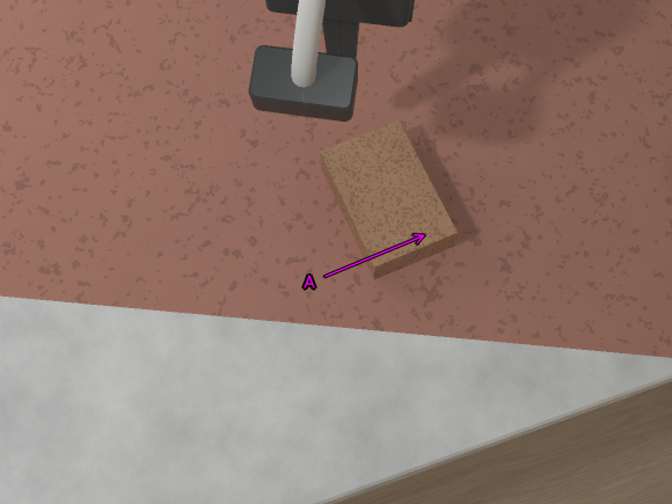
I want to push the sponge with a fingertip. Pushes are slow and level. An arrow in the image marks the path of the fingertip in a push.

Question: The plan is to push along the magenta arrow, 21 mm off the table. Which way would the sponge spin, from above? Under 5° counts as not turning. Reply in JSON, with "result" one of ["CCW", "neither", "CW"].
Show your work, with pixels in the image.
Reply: The push goes from [324, 276] to [423, 235].
In the image, it goes mostly right.
The center of mass is at [386, 199]. Projected to the push's height, it's at [387, 195].
The push's line passes below the center of mass.
Pushing right, below the center of mass, turns it counterclockwise.
Answer: {"result": "CCW"}
